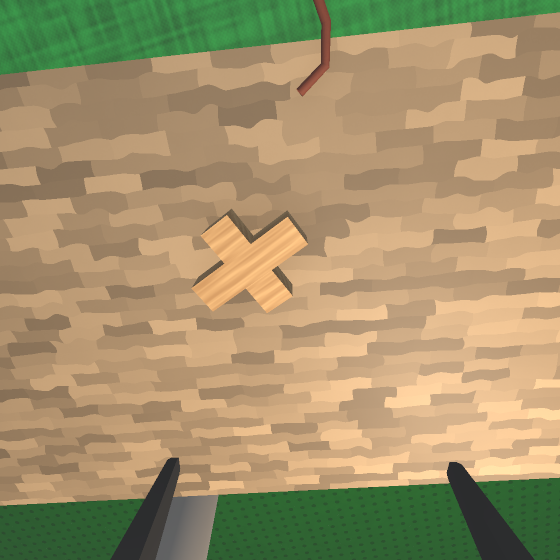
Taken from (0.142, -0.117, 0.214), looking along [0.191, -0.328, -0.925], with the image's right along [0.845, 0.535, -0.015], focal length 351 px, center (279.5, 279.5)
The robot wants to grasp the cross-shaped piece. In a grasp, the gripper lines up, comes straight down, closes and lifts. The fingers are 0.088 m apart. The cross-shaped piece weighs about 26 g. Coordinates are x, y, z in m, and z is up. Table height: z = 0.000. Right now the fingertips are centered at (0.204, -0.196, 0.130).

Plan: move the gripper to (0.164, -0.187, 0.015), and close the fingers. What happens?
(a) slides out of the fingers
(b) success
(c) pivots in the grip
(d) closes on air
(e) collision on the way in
b
